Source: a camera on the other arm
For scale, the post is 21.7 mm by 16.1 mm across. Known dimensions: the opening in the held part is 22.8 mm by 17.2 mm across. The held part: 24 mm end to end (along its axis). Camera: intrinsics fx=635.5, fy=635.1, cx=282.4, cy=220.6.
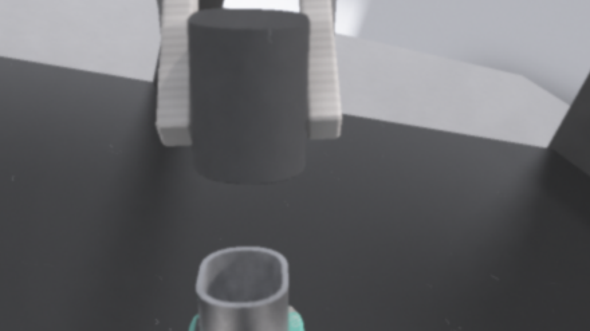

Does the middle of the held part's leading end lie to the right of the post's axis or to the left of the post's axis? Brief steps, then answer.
Leading end at (249, 159), post at (243, 274)
Gap along the axis ≈ 19.2 mm
Pushed straight on, it lands at (252, 253)
Its miss has a component of 10.4 px to the right
Scale that way ≈ 5.38 px/mm
Offset = 10.4 / 5.38 = 1.9 mm
=> right
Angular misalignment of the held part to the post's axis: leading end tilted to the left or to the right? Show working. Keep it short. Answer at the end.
Leading end at (249, 159)
20 mm back along its center line: (249, 44)
If it were straight, that would be at (245, 44)
The difference has a component of 4.0 px to the right
At about 6.04 px/mm, that's 4.0 / 6.04 = 0.7 mm
Its back end leans asin(0.7 / 20) = 2° that way, so its leading end points to the left
=> left
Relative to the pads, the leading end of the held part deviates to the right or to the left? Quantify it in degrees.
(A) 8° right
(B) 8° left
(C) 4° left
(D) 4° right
C
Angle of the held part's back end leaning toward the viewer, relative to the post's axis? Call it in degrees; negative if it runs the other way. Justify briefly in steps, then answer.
If it were straight, the held part would be seen about 71° from end-on
It's seen about 70° from end-on
Its back end leans 71 - 70 = 1° toward the viewer, so its leading end points away from the viewer
=> 1
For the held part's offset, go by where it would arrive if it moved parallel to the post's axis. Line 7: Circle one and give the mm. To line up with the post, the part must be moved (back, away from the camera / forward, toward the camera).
Forward, toward the camera, 7.8 mm
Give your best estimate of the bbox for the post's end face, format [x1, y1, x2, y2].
[196, 247, 288, 307]
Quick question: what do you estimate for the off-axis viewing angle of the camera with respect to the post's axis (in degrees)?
60°
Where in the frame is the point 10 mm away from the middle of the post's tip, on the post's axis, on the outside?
(241, 224)
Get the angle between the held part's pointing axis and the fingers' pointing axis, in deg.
50°
